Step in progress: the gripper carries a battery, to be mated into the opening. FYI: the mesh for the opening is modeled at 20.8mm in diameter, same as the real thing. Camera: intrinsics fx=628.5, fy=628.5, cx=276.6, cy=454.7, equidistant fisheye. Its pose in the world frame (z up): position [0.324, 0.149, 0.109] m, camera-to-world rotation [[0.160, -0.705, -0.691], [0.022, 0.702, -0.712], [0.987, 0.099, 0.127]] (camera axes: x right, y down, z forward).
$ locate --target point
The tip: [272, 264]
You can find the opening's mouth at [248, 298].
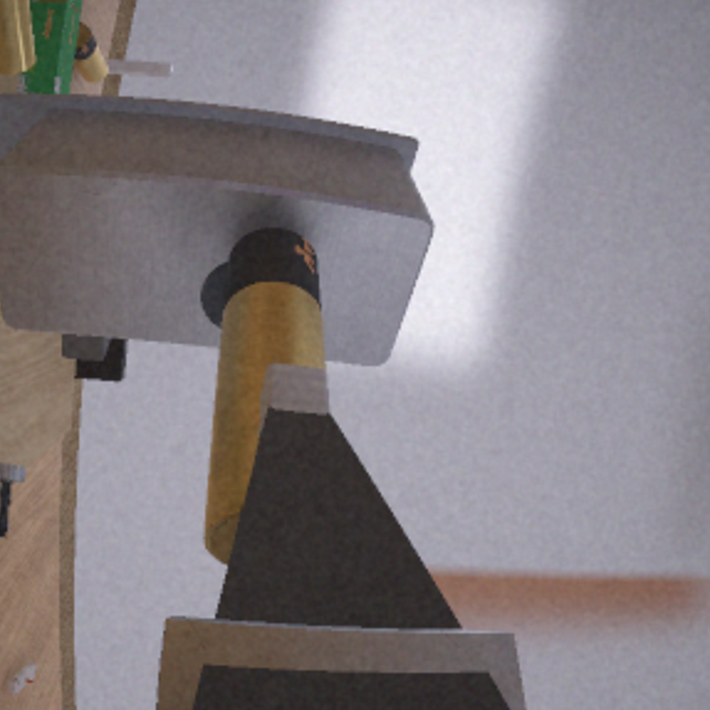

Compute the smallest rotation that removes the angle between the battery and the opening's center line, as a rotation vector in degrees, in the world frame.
[0, 0, -4]
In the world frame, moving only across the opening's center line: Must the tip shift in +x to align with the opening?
No
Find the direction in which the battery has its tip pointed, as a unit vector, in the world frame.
[0.13, -0.99, 0.00]
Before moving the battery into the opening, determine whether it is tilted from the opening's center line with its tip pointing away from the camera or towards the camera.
Towards
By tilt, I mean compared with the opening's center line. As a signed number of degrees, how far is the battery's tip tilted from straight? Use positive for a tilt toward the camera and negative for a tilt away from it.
+4°
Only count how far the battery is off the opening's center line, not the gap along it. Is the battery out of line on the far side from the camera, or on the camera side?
On the camera side, 10 mm.
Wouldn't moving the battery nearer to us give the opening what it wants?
No
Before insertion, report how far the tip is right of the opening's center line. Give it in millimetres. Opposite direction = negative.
+5
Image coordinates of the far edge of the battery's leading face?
[271, 299]
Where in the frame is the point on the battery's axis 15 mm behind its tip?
[272, 309]
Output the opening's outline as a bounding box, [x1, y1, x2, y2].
[200, 257, 296, 336]
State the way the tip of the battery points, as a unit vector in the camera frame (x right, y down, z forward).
[0.00, -0.79, 0.62]
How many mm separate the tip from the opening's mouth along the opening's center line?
1 mm
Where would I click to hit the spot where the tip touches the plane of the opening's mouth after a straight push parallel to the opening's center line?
[272, 260]
